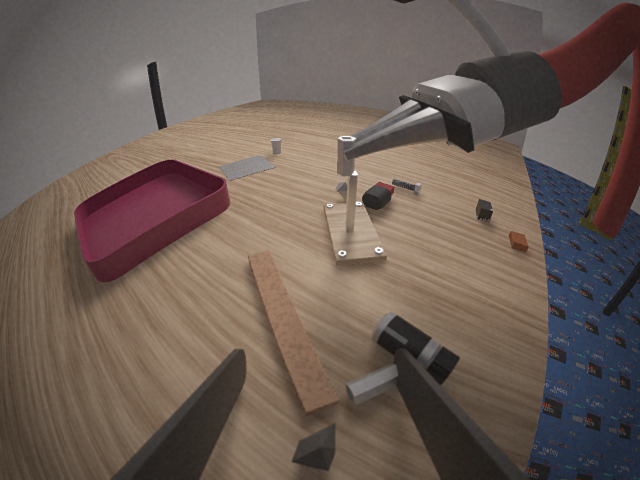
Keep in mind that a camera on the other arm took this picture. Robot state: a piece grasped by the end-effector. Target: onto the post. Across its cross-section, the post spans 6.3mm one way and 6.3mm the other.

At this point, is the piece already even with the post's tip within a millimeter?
Yes

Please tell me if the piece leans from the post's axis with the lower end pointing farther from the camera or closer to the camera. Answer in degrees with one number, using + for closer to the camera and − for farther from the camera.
0

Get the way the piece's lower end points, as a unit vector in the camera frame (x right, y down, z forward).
[0.01, 0.78, 0.62]

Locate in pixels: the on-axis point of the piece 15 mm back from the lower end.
(346,154)

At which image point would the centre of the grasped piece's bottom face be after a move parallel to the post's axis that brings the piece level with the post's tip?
(345,173)

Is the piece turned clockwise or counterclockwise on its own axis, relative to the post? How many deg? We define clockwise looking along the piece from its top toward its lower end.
Hard to tell from this view: somewhere between 23° clockwise and 6° counterclockwise. I'd look again from closer, or from another side.

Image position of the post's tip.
(352,173)

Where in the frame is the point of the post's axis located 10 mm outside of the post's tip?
(353,161)

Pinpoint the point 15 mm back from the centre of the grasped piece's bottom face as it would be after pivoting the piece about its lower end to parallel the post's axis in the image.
(346,154)

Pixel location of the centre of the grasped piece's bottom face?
(345,173)
